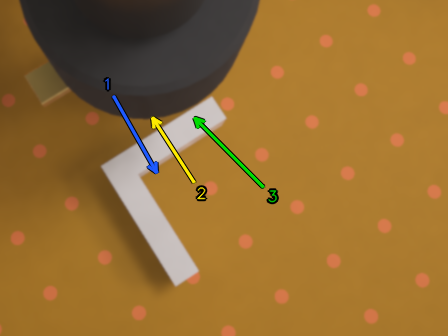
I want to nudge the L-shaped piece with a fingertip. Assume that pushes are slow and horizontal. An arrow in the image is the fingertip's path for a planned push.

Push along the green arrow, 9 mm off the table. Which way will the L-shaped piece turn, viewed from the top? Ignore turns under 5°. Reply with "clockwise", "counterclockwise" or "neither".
counterclockwise
